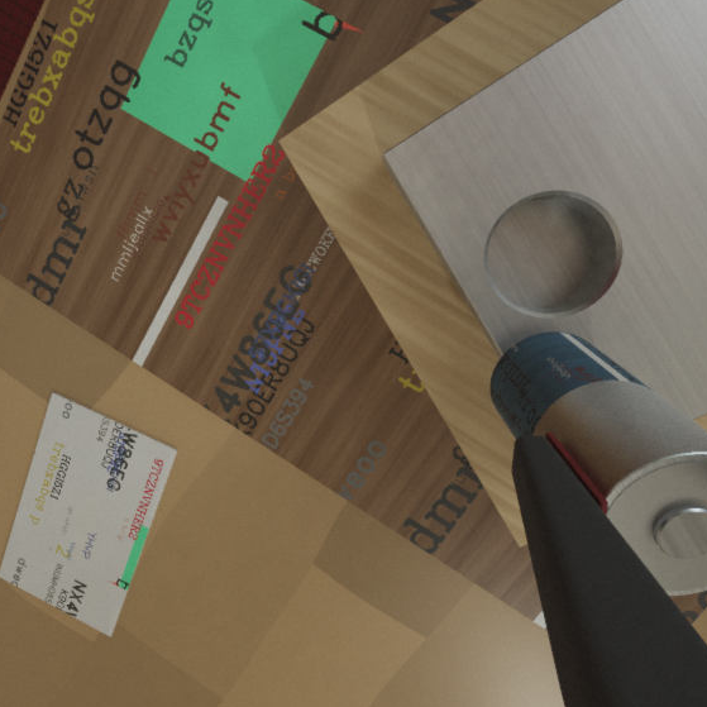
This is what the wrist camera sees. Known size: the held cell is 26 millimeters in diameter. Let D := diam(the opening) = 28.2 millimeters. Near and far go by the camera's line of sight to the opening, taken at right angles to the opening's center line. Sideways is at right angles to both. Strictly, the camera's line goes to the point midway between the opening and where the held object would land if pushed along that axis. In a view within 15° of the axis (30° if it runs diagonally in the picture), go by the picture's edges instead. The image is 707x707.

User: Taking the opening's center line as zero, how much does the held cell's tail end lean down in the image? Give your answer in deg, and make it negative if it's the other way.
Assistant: +7

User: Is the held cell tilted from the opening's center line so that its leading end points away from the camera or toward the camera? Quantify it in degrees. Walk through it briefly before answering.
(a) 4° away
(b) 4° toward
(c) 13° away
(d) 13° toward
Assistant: If it were straight, the held cell would be seen about 20° from end-on
It's seen about 33° from end-on
Its tail end leans 33 - 20 = 13° away from the camera, so its leading end points toward the camera
Answer: d

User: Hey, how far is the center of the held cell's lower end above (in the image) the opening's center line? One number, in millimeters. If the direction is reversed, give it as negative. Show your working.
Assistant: Leading end at [546, 382], opening at [551, 255]
Gap along the axis ≈ 4.4 mm
Pushed straight in, it lands at [541, 378]
Its miss has a component of 116.8 px down in the image
Scale that way ≈ 4.27 px/mm
Offset = 116.8 / 4.27 = 27.4 mm
Answer: -27.4

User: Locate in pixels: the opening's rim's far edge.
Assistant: [609, 280]

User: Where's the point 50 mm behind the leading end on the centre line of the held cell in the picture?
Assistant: [685, 529]

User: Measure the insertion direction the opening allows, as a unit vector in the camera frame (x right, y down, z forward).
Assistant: [0.22, -0.13, 0.97]

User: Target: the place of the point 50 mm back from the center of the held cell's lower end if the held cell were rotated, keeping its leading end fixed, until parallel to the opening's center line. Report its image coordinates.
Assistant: [643, 466]

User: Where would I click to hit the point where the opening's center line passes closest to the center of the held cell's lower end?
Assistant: [557, 255]
